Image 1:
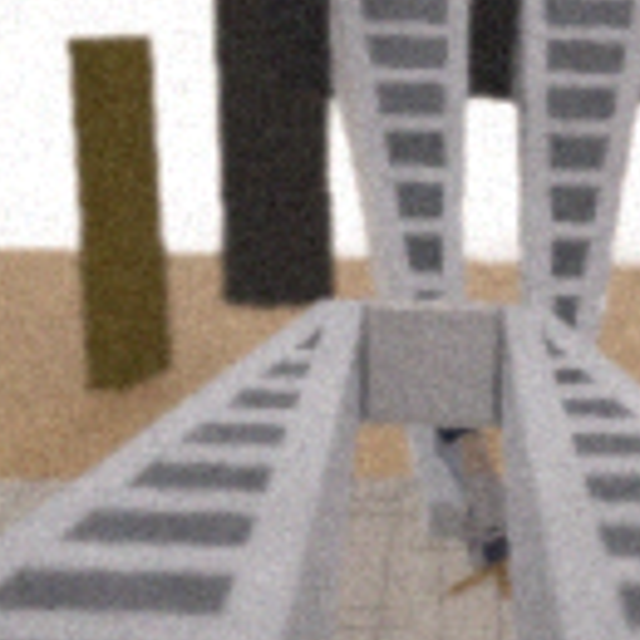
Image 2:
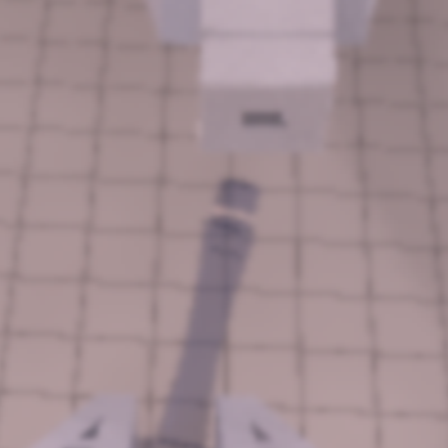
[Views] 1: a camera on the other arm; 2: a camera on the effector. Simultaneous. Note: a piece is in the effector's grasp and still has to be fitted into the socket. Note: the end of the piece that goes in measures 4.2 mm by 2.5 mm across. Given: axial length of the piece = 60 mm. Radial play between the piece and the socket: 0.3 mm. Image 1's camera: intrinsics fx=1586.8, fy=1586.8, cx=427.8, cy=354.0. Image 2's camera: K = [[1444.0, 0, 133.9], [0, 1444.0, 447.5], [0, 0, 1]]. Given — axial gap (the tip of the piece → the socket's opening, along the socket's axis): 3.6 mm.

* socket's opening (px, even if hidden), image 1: (431, 359)
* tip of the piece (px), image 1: (449, 418)
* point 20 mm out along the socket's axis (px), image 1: (431, 357)
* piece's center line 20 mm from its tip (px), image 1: (477, 481)
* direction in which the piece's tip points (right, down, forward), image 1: [-0.20, -0.45, -0.87]
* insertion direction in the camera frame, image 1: [0.00, 0.01, -1.00]
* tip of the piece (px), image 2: (240, 182)
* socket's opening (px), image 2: (264, 120)
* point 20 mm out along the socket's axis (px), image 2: (265, 275)
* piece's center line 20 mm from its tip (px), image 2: (201, 350)
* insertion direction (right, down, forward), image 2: [0.03, -0.92, 0.40]
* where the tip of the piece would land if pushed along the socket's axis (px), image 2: (240, 156)
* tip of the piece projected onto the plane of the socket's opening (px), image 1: (449, 420)
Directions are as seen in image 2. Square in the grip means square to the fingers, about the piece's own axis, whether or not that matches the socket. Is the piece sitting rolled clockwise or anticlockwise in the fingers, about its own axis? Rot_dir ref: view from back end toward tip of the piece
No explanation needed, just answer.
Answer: clockwise
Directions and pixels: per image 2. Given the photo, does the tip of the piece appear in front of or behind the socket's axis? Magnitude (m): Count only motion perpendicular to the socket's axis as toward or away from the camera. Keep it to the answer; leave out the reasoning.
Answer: 0.007 m behind
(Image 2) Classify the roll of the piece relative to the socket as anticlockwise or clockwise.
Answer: clockwise
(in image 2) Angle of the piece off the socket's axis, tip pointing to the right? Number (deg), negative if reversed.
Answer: 13
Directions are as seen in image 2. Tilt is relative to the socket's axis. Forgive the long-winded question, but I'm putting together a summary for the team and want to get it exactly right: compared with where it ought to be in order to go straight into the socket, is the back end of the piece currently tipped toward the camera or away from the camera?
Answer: Away
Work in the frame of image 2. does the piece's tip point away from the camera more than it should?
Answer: no
